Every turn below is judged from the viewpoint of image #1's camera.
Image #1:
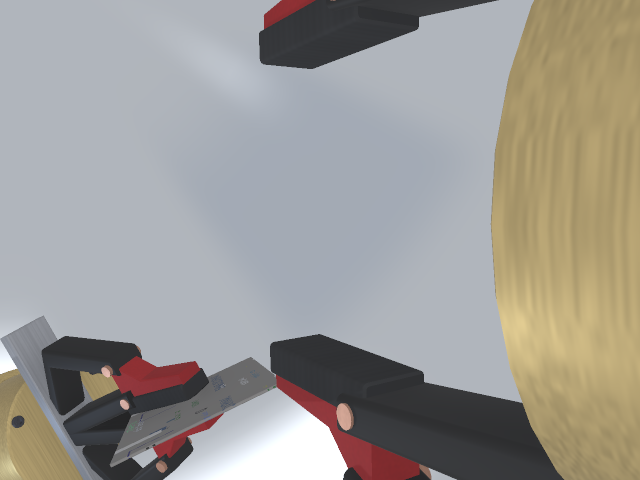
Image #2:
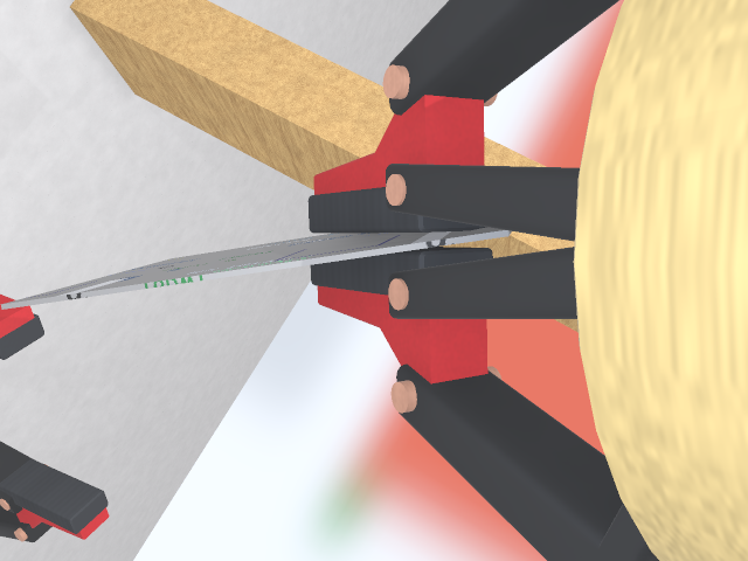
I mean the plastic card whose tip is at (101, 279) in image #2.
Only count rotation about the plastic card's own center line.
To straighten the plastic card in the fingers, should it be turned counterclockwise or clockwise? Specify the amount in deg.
5° counterclockwise
